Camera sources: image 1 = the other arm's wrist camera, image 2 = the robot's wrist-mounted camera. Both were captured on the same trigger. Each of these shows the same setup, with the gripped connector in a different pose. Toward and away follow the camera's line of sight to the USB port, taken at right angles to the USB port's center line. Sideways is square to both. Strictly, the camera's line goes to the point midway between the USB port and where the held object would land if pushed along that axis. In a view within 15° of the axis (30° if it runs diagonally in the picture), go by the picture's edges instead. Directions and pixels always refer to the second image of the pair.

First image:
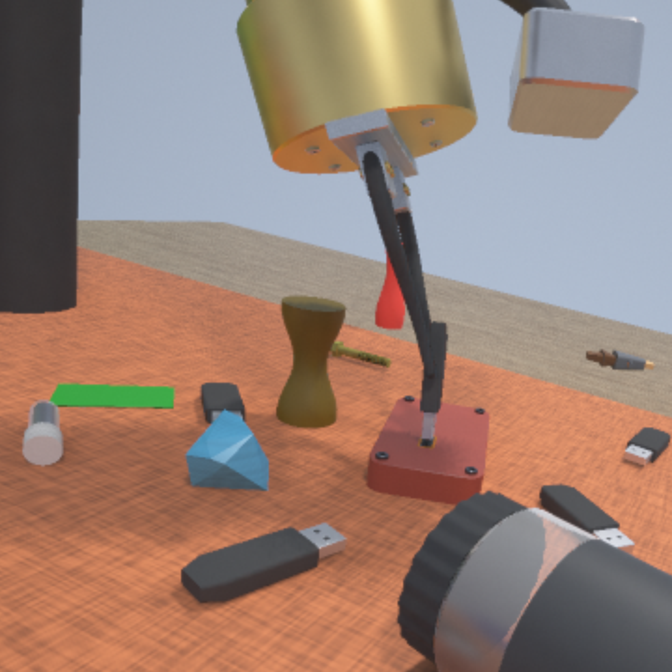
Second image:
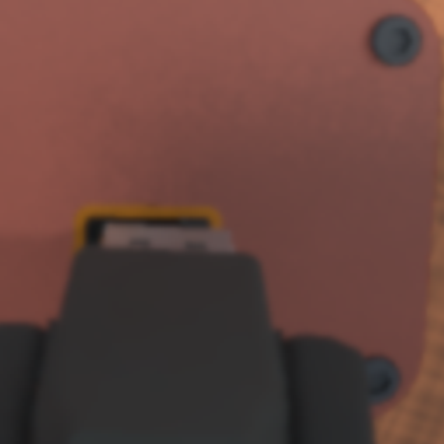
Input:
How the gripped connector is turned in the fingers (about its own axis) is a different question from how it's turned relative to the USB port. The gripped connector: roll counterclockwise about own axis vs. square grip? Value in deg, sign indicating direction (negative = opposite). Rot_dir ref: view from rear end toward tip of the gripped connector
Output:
0

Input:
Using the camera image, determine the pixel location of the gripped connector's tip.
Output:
[167, 248]

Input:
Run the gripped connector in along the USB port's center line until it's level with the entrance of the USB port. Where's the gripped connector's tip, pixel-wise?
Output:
[162, 241]

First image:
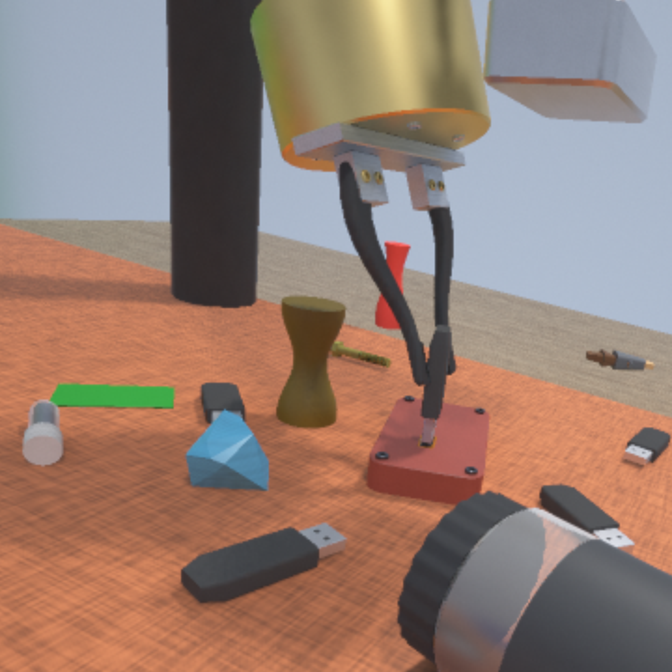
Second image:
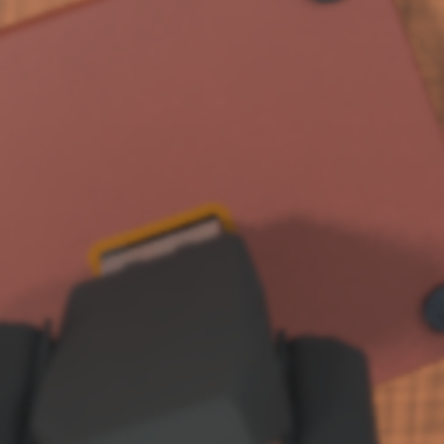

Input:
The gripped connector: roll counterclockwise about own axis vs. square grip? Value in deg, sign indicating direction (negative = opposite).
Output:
23

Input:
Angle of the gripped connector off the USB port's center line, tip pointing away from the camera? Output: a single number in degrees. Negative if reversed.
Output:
0

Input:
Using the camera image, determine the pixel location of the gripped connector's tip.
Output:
[167, 259]

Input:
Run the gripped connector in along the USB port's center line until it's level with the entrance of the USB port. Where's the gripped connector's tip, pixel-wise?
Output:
[167, 255]

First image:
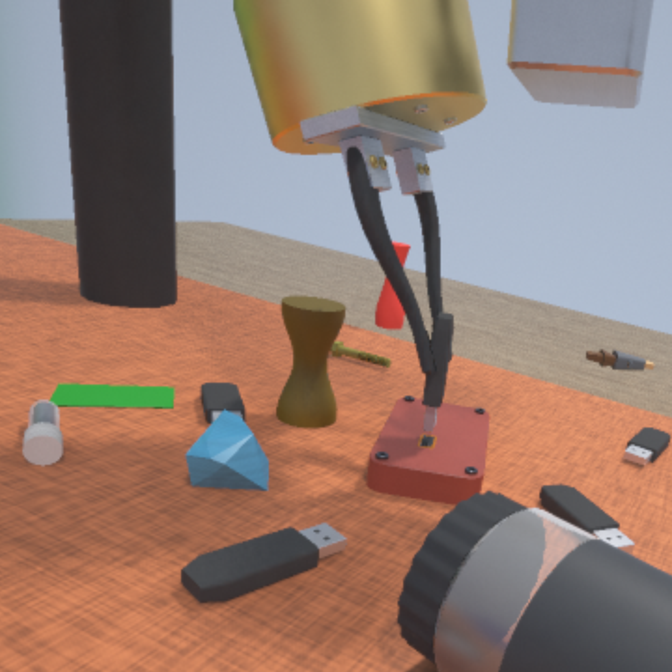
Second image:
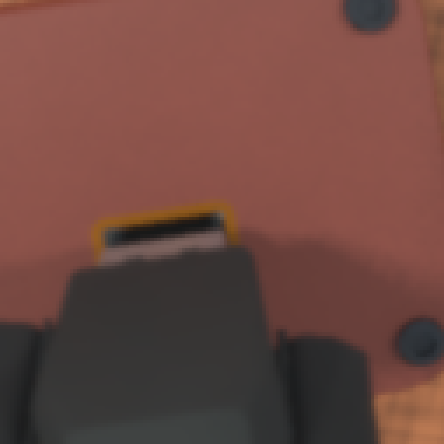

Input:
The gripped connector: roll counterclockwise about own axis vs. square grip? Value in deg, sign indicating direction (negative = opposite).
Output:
12

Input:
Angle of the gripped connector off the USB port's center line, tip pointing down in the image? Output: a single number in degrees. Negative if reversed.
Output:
0

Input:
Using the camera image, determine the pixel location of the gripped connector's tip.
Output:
[166, 261]

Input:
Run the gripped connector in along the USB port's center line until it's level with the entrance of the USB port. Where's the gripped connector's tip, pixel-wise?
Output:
[167, 243]

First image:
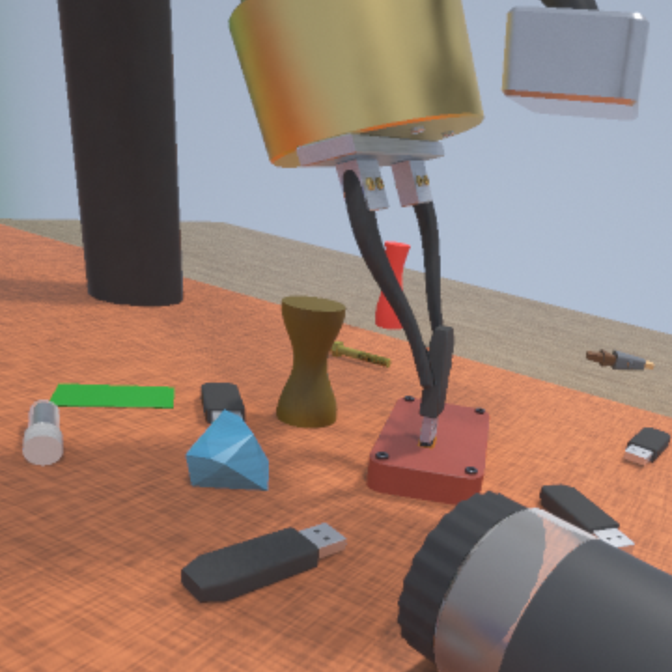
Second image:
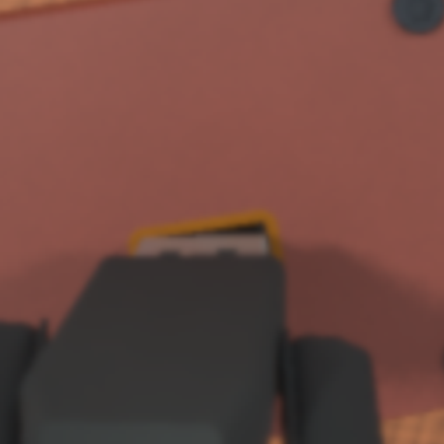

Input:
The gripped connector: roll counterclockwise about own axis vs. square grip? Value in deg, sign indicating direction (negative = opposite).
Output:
5

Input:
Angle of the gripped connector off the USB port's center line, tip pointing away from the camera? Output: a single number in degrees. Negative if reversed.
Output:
-1

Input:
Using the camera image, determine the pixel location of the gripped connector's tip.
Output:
[205, 258]

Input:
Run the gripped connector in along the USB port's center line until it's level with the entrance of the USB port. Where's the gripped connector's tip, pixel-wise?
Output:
[205, 254]

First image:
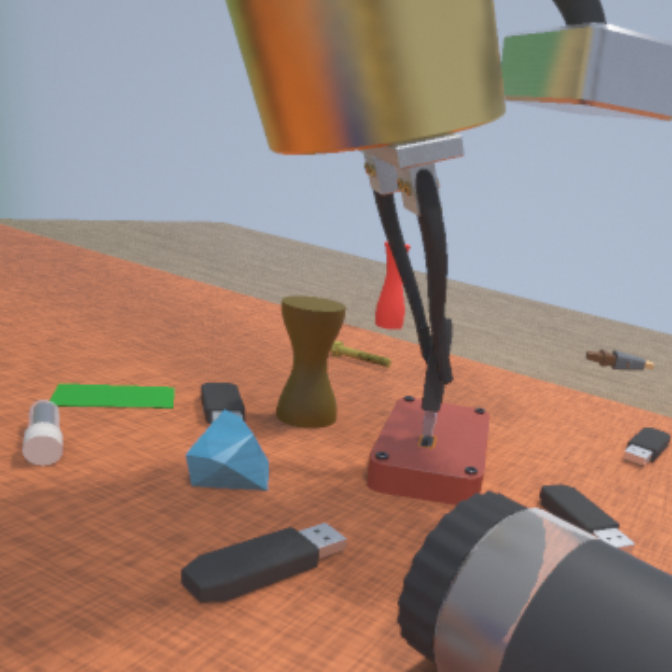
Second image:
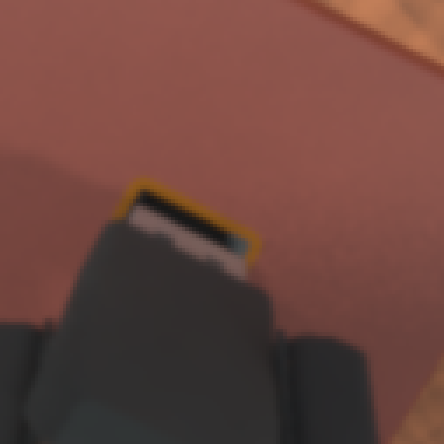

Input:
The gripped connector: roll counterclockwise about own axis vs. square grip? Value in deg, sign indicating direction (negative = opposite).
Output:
-25

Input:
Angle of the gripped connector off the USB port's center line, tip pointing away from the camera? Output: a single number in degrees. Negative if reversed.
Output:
0

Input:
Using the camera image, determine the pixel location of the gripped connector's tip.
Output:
[181, 251]

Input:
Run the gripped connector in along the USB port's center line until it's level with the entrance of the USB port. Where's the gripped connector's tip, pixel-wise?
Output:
[184, 237]

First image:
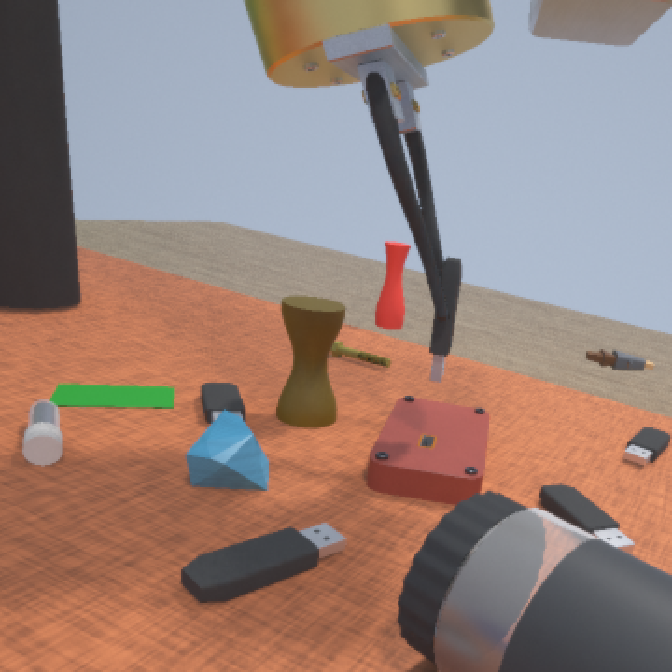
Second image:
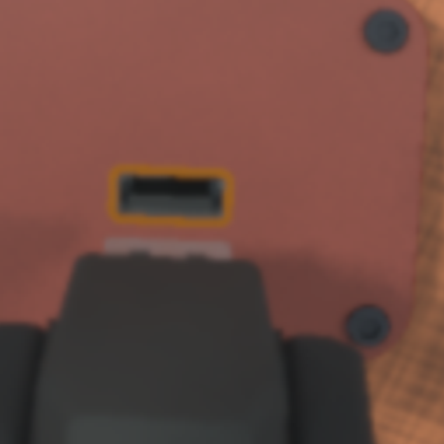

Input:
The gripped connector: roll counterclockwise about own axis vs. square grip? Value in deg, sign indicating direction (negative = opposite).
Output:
0

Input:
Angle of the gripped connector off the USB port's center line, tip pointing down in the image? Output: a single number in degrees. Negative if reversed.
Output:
0

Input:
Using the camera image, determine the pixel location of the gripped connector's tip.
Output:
[167, 261]

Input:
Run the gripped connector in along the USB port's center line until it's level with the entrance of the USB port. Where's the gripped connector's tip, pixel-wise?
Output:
[170, 196]
